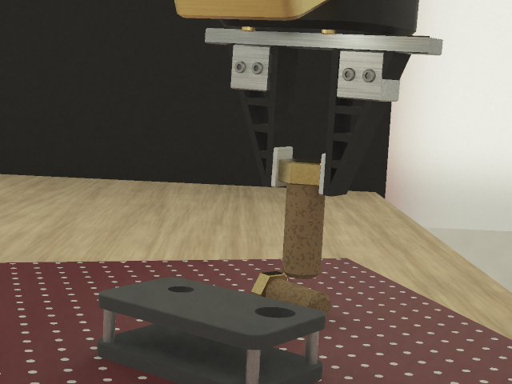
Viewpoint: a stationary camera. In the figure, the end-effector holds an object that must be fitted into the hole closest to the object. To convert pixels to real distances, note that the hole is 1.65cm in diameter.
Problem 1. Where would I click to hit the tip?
(300, 275)
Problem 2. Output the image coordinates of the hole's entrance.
(275, 312)
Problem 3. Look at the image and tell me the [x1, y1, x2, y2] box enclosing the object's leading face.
[286, 272, 315, 279]
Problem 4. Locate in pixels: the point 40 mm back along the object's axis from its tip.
(306, 172)
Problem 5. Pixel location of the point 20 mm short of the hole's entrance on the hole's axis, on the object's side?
(277, 263)
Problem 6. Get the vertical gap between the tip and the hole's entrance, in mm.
17.8 mm
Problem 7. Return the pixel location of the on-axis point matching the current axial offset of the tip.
(277, 268)
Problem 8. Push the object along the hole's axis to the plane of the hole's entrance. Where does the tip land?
(298, 320)
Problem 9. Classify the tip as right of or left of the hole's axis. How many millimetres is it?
right, 9.3 mm
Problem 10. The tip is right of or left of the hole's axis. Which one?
right
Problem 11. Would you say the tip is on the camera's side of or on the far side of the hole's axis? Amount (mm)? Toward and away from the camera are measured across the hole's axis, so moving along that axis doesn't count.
camera's side, 10.7 mm
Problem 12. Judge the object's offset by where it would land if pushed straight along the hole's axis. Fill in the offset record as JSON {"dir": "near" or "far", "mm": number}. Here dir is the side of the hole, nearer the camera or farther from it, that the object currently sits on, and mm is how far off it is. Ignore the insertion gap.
{"dir": "near", "mm": 10.7}
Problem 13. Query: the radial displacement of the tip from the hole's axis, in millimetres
14.2 mm
